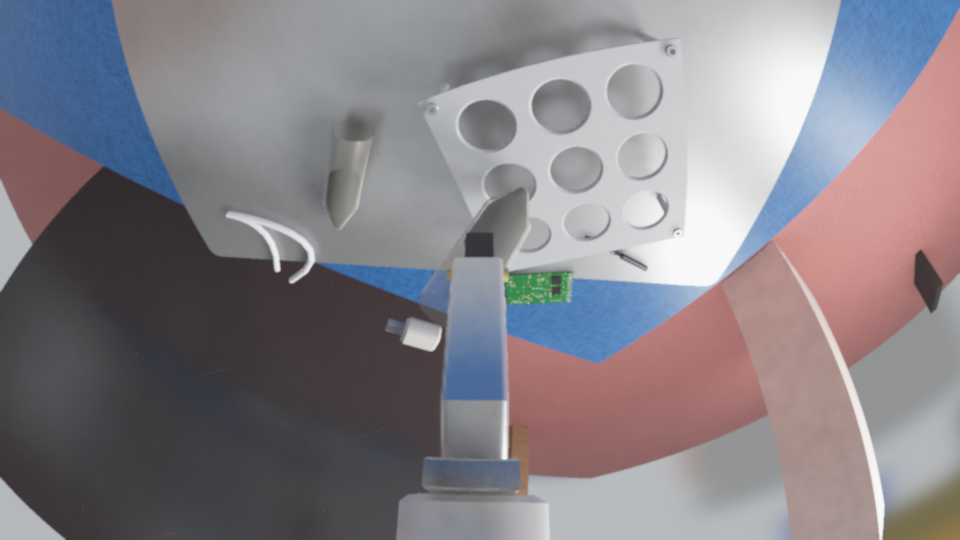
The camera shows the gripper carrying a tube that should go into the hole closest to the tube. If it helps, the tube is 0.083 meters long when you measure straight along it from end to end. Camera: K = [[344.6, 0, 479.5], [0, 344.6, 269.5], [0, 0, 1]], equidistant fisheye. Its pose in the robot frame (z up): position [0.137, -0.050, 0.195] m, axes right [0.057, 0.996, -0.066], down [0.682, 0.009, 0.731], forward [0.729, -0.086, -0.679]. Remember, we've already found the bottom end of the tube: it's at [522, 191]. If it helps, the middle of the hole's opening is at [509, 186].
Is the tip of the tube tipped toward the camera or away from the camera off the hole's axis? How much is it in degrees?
toward, 3 deg

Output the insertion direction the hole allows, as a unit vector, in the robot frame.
[0.00, 0.00, -1.00]

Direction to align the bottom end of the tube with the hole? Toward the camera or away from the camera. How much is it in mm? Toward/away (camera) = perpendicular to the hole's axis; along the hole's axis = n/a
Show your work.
Tip at [522, 191], hole at [509, 186]
Gap along the axis ≈ 3.5 mm
Pushed straight in, it lands at [522, 187]
Its miss has a component of 1.6 px away from the camera
Scale that way ≈ 1.53 px/mm
Offset = 1.6 / 1.53 = 1.0 mm
Final answer: toward, 1.0 mm

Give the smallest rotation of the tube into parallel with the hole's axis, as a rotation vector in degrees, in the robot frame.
[-22, -4, 0]

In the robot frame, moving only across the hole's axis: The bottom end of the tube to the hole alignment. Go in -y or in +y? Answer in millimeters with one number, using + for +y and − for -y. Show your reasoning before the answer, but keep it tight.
Move right ≈ -7.3 mm, along [-0.03, 1.00, 0.00]
Move away from the camera ≈ -1.1 mm, along [1.00, 0.03, 0.00]
y: -7.3 × 1.0 + -1.1 × 0.03 = -7.3 mm
Final answer: -7.3

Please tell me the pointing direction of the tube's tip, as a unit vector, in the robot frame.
[-0.06, 0.38, -0.92]

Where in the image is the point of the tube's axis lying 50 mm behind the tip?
[482, 255]

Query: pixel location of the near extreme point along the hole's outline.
[508, 164]

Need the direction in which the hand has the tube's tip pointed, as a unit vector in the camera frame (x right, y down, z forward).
[0.43, -0.71, 0.55]

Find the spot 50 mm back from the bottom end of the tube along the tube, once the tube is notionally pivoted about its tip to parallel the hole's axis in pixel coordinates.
[525, 257]

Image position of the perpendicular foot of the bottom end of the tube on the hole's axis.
[509, 190]
